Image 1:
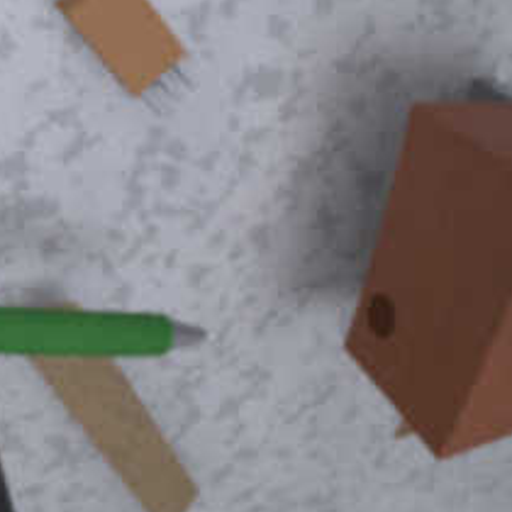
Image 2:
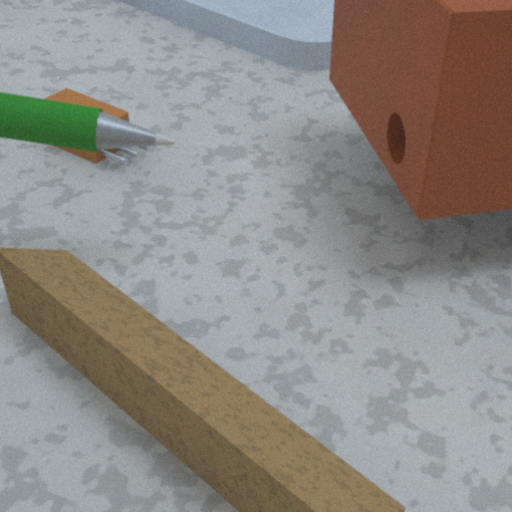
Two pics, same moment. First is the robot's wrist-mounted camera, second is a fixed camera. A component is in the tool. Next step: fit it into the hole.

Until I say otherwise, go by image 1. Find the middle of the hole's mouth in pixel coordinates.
(380, 316)
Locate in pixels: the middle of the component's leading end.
(216, 335)
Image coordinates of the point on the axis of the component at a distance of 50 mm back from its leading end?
(36, 331)
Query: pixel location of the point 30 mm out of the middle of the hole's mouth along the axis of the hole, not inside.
(294, 332)
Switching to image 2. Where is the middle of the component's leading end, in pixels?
(174, 142)
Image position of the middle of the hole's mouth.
(396, 138)
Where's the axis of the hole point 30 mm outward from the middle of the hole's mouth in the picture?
(281, 149)
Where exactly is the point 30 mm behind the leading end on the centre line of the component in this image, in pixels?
(44, 121)
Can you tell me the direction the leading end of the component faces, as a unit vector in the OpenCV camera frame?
[0.98, 0.13, 0.16]
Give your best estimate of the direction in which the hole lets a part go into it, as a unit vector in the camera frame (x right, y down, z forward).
[0.95, -0.14, 0.27]
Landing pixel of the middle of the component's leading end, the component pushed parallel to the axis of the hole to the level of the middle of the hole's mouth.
(390, 123)
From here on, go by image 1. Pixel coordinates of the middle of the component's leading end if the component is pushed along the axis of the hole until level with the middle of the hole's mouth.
(389, 306)
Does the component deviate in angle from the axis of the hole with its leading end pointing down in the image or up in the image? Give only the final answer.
Down
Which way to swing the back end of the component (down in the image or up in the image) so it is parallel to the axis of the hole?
Down
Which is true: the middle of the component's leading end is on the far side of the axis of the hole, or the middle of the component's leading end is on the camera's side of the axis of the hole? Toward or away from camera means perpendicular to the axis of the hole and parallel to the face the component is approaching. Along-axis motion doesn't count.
Camera's side
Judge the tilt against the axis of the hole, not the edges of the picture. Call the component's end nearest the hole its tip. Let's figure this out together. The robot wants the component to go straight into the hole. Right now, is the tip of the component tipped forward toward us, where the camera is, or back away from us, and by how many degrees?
Back away from us, 15.4 degrees.
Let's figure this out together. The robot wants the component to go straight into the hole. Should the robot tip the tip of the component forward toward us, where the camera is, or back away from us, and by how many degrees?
Forward toward us, 15.4 degrees.
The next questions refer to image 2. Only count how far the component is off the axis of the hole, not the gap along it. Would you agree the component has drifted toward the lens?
No
